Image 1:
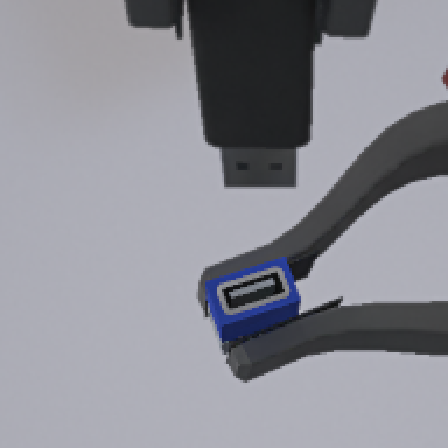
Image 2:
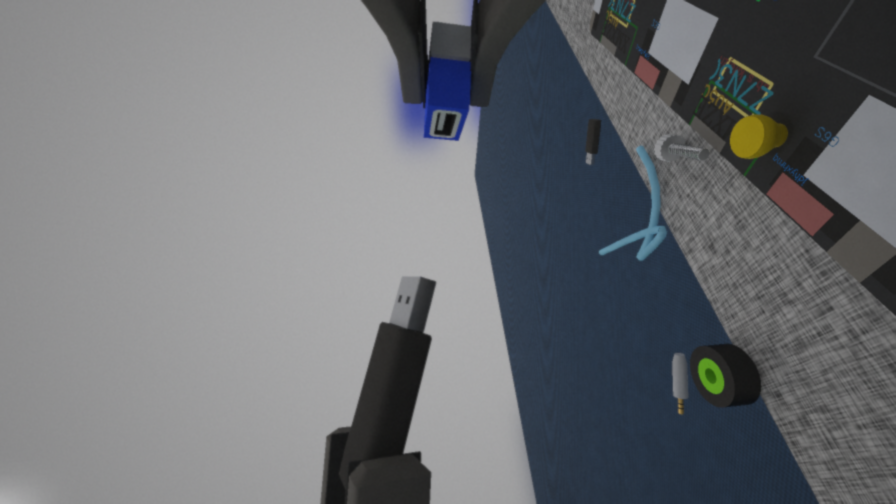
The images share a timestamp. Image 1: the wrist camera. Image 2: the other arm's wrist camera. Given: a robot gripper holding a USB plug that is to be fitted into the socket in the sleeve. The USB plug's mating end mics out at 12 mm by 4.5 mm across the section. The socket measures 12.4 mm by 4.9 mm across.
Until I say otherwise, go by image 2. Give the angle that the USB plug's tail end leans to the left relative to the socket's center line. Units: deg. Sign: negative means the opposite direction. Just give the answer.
+12
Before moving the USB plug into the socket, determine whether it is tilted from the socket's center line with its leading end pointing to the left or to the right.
Right
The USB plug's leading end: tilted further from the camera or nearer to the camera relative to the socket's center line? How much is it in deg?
1° further
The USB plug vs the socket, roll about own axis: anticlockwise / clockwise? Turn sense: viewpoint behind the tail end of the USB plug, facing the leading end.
Clockwise
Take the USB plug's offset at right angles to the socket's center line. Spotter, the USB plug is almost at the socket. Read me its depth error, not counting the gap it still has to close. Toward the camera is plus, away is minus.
+2.4 mm
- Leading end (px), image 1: [260, 177]
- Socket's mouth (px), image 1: [253, 290]
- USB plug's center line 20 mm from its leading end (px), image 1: [256, 90]
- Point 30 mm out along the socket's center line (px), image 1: [256, 234]
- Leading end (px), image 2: [418, 278]
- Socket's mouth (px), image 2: [444, 124]
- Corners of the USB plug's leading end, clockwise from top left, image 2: [401, 275], [420, 276], [437, 281], [417, 280]
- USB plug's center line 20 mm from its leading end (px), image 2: [396, 362]
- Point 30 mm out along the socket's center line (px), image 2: [439, 235]
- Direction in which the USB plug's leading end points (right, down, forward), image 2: [0.24, -0.95, 0.20]
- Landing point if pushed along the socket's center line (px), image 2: [427, 119]
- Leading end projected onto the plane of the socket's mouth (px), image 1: [255, 267]
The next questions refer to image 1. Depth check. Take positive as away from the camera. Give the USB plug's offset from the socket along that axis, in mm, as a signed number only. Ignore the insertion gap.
+5.2
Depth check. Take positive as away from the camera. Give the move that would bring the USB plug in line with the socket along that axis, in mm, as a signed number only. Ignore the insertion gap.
-5.2
